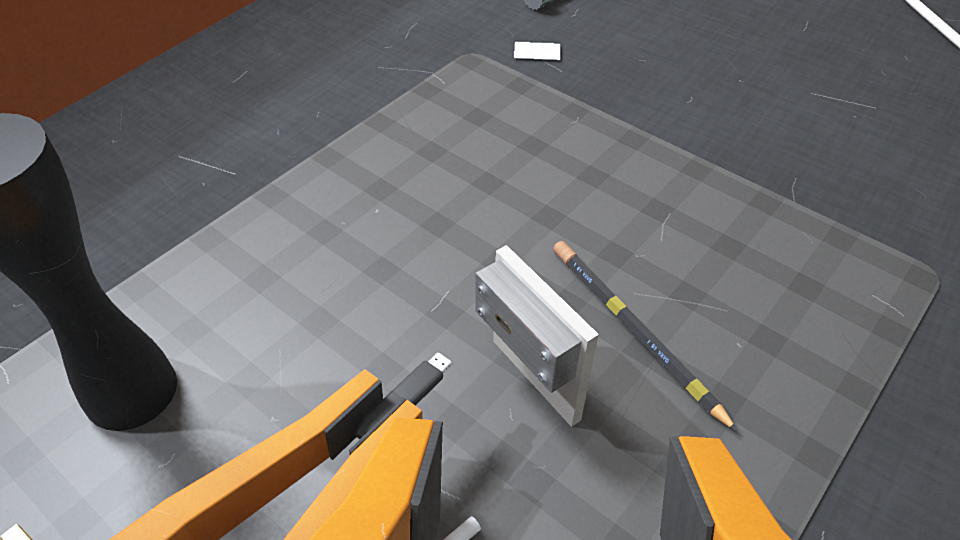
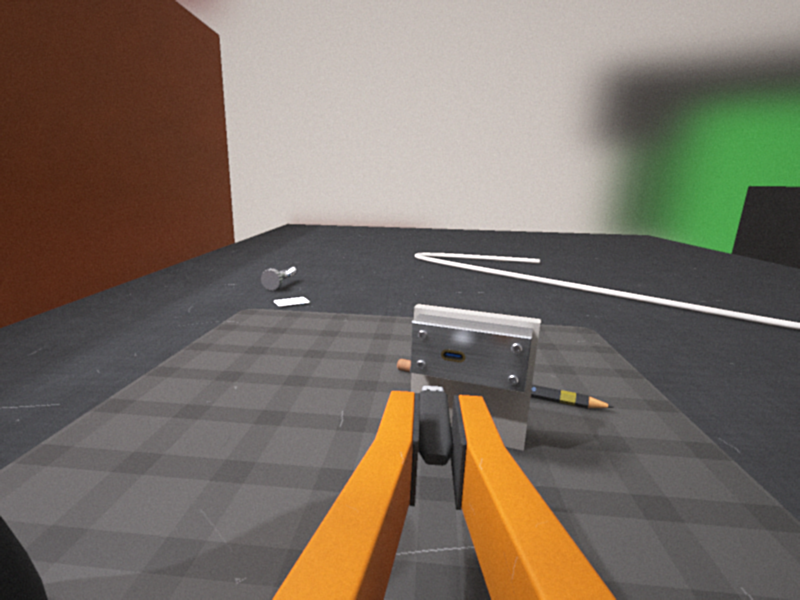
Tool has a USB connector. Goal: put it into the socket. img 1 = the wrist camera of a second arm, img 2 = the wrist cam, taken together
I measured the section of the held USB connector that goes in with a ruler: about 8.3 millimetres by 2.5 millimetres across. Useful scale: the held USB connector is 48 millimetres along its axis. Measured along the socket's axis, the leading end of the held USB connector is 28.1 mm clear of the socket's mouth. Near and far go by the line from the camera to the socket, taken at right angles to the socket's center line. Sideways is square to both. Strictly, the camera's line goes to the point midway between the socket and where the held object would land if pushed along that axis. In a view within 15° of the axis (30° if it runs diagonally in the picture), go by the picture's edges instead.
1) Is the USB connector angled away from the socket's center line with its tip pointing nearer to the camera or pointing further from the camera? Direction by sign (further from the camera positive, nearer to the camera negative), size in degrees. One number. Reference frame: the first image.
10
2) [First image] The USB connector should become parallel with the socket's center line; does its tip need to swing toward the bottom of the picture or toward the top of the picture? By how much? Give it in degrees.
12° down
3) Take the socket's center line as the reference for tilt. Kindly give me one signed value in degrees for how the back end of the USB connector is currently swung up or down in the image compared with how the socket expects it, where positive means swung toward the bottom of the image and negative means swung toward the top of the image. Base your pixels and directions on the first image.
+12°
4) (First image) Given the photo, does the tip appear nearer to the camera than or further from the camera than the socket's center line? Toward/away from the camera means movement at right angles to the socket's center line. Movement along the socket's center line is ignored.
Further
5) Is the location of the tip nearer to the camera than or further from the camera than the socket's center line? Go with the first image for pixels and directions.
Further
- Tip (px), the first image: (444,358)
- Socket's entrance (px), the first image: (503,324)
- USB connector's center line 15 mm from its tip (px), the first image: (420,381)
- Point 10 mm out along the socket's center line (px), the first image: (483,335)
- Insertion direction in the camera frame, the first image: [0.81, -0.44, 0.39]
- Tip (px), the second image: (432,389)
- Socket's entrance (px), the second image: (453,355)
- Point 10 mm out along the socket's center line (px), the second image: (448,364)
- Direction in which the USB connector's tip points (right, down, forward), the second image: [0.07, -0.23, 0.97]
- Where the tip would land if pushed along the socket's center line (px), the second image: (448,362)
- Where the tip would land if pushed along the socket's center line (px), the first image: (499,325)
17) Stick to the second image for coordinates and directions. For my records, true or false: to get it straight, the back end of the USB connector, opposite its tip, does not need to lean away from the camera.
False
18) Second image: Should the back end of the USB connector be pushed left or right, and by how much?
Left, 13°
